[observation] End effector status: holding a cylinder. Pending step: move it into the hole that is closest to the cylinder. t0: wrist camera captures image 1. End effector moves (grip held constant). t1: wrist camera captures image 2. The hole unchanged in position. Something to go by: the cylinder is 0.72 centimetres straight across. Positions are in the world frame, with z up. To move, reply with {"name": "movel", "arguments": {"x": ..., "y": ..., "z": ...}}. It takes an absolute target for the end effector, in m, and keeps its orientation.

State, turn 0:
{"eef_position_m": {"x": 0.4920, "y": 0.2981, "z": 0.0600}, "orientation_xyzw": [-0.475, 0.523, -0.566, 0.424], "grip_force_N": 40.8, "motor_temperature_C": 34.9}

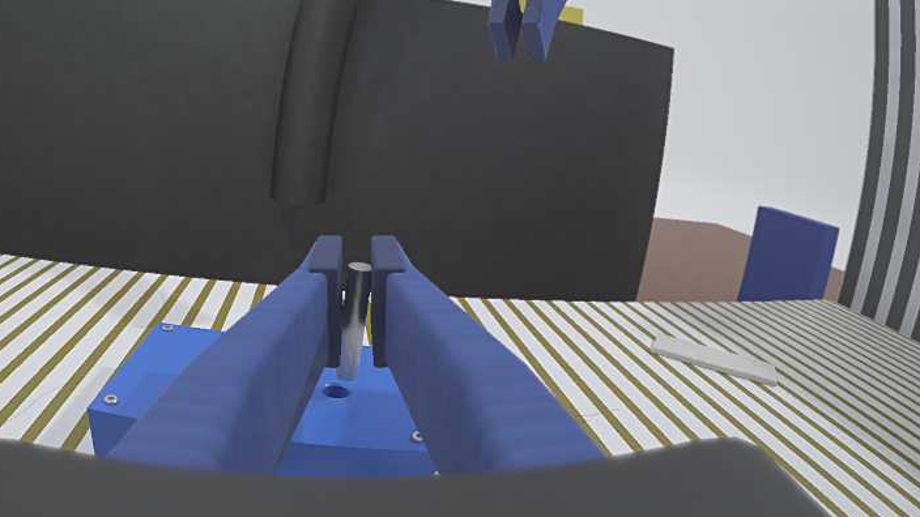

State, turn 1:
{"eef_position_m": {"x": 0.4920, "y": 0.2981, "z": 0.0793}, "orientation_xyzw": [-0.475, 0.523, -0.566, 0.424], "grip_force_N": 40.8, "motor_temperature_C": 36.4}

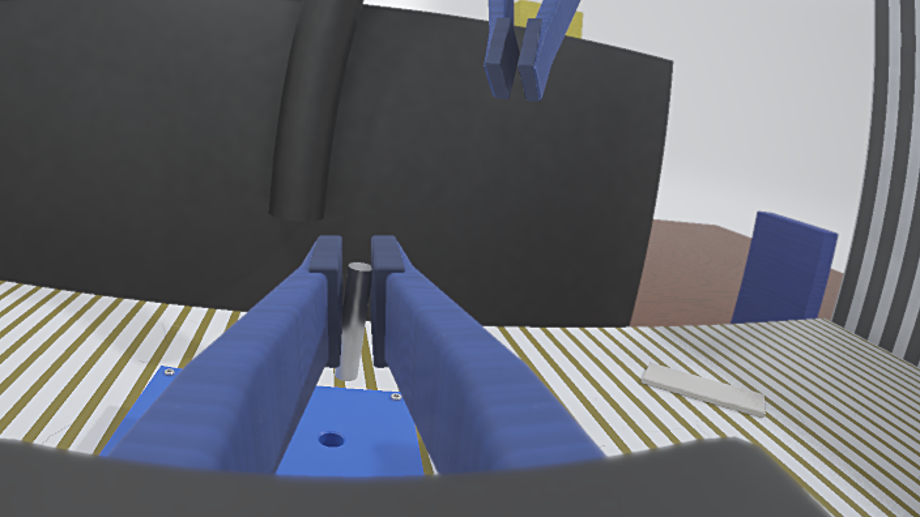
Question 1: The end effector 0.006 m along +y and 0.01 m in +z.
{"name": "movel", "arguments": {"x": 0.4920, "y": 0.3041, "z": 0.0893}}

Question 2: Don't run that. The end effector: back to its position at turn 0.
{"name": "movel", "arguments": {"x": 0.4920, "y": 0.2981, "z": 0.0600}}

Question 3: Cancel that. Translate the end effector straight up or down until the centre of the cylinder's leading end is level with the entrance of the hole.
{"name": "movel", "arguments": {"x": 0.4920, "y": 0.2981, "z": 0.0528}}
